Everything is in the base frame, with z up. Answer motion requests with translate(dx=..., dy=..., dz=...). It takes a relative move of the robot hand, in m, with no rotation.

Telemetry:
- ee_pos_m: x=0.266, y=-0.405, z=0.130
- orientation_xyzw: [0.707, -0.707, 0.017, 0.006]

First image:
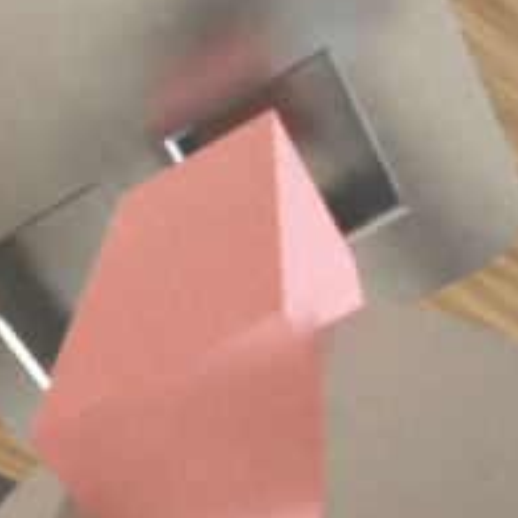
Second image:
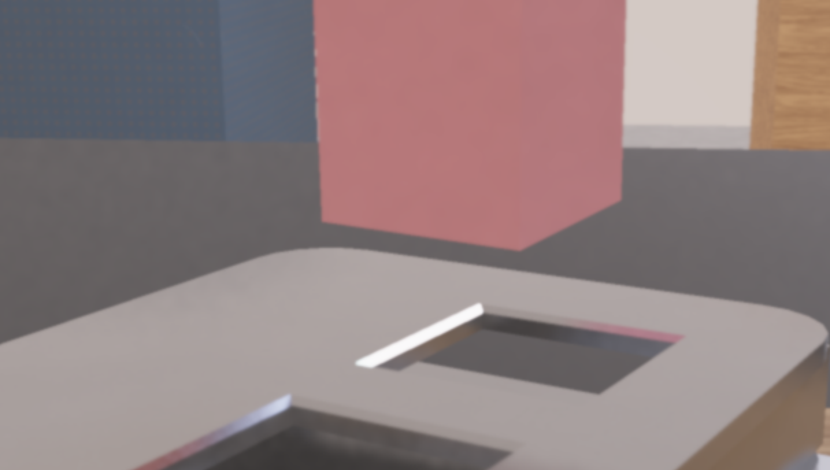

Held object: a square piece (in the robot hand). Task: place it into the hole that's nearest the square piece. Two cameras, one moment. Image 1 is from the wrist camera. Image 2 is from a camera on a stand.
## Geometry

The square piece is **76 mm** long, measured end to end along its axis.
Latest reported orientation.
[0.707, -0.707, 0.017, 0.006]
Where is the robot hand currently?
x=0.266, y=-0.405, z=0.130
